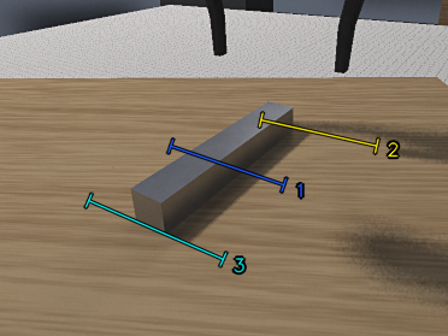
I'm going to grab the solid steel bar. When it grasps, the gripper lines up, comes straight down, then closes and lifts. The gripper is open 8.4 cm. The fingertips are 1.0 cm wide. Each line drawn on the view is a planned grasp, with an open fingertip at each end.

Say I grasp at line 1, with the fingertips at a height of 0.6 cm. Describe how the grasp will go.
It's held firmly, and lifts cleanly.
